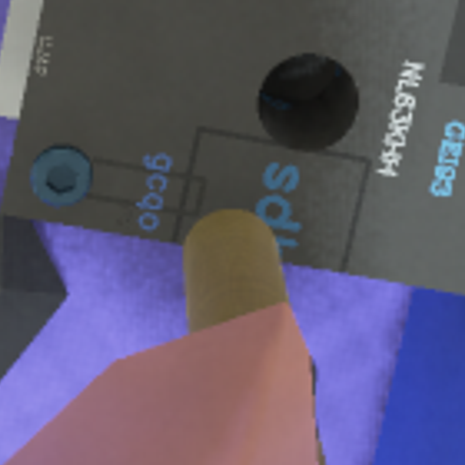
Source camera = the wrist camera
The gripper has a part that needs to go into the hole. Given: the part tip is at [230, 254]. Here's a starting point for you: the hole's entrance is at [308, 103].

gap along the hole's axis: 4.9 mm
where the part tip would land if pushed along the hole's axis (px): [227, 237]
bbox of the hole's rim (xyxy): [257, 53, 358, 151]
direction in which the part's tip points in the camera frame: [-0.13, -0.18, 0.98]
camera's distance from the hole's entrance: 17.9 cm
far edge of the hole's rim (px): [319, 150]
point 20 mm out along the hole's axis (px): [329, 162]
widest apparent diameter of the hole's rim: 102 px
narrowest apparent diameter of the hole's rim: 97 px

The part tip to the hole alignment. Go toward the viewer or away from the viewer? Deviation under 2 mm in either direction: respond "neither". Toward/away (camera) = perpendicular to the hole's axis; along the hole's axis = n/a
toward

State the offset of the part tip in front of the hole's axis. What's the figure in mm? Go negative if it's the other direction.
-12.2
